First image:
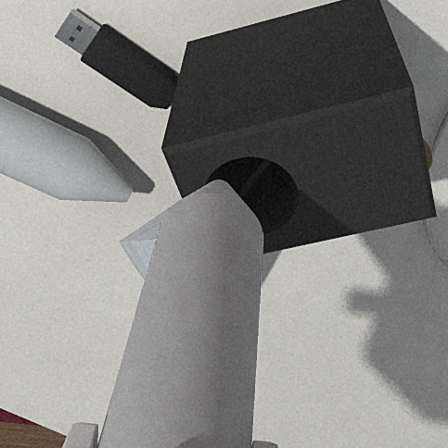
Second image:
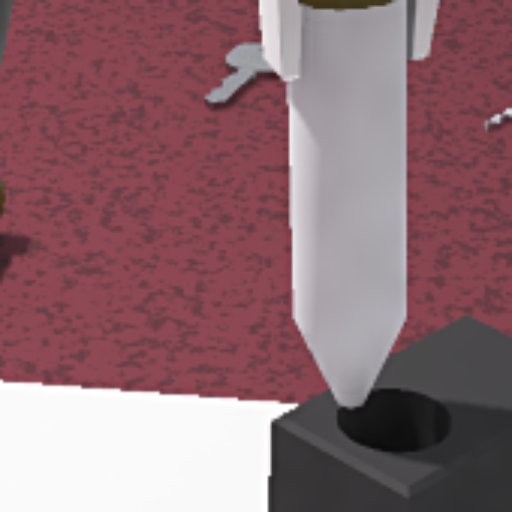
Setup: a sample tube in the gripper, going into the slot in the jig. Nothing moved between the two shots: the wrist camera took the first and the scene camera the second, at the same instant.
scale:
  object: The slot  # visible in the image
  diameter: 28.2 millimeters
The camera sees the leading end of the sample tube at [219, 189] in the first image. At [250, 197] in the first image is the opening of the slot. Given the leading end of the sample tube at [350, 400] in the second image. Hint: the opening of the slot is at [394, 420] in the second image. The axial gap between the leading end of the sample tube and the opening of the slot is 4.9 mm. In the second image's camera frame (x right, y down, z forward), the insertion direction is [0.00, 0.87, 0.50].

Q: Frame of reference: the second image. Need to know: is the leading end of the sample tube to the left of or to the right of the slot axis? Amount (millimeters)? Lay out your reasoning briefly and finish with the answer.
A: Leading end at [350, 400], slot at [394, 420]
Gap along the axis ≈ 4.9 mm
Pushed straight in, it lands at [350, 417]
Its miss has a component of 44.3 px left
Scale that way ≈ 4.14 px/mm
Offset = 44.3 / 4.14 = 10.7 mm
So: 10.7 mm left

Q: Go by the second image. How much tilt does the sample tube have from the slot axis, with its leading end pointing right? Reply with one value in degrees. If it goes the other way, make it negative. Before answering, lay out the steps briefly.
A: Leading end at [350, 400]
50 mm back along its center line: [348, 217]
If it were straight, that would be at [359, 219]
The difference has a component of 10.9 px left
At about 4.31 px/mm, that's 10.9 / 4.31 = 2.5 mm
Its tail end leans asin(2.5 / 50) = 3° that way, so its leading end points right
So: 3

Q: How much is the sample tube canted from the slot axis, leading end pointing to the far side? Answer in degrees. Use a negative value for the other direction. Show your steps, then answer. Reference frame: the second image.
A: If it were straight, the sample tube would be seen about 57° from end-on
It's seen about 59° from end-on
Its tail end leans 59 - 57 = 2° to the far side, so its leading end points to the near side
So: -2
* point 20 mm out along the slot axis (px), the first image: [249, 238]
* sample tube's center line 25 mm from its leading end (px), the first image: [210, 239]
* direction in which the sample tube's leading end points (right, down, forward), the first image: [0.04, -0.52, 0.86]
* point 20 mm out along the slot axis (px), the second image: [398, 350]
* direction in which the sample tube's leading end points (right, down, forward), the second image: [0.05, 0.88, 0.47]
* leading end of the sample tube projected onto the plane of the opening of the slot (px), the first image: [220, 180]
